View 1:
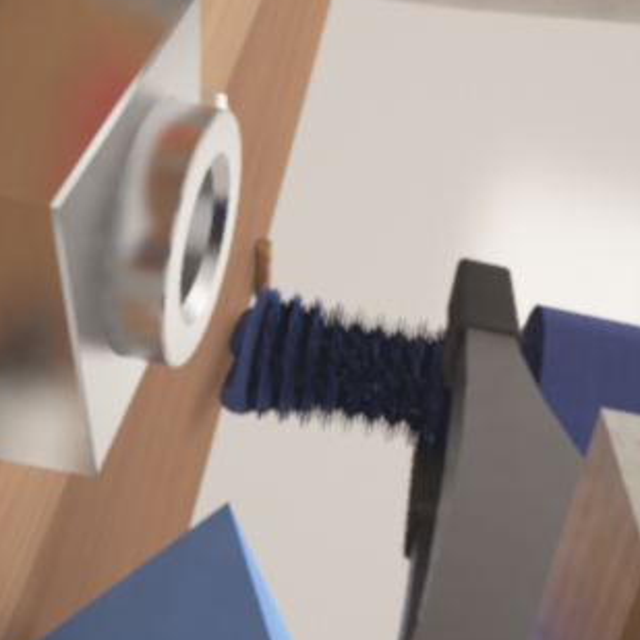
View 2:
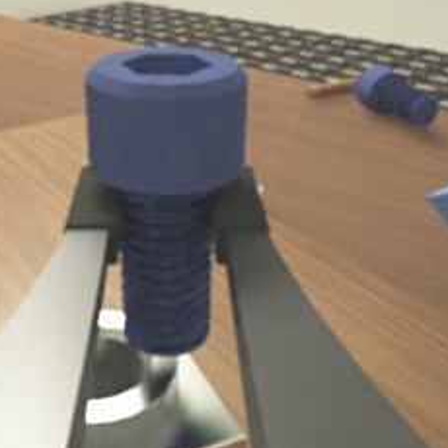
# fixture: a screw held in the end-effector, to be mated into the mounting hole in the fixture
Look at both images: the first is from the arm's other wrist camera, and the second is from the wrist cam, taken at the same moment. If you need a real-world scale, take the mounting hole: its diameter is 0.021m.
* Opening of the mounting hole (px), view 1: (206, 239)
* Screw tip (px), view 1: (250, 349)
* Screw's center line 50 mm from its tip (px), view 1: (576, 415)
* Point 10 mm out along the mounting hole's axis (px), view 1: (276, 254)
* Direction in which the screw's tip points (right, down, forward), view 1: [-0.98, -0.20, -0.08]
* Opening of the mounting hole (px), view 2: (97, 360)
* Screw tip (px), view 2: (166, 329)
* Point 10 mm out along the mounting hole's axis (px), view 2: (96, 323)
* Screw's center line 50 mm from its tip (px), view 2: (166, 116)
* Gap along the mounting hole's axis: 8 mm
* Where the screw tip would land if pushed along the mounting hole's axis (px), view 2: (166, 360)
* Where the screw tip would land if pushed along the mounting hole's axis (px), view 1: (193, 338)
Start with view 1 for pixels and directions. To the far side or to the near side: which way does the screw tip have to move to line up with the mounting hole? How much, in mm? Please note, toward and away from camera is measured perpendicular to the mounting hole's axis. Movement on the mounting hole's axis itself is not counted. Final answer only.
Near side, 6 mm
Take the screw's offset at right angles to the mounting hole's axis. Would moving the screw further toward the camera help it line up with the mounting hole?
Yes
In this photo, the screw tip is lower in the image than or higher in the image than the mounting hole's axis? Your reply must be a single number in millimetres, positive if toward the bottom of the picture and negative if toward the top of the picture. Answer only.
14
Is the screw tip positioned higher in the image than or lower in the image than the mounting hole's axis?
Lower
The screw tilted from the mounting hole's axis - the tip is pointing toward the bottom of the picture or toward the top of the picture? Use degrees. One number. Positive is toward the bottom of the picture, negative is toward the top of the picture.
0
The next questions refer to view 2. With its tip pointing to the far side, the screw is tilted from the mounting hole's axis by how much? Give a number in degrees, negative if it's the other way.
0
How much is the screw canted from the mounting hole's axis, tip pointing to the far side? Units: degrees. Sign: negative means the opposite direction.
0
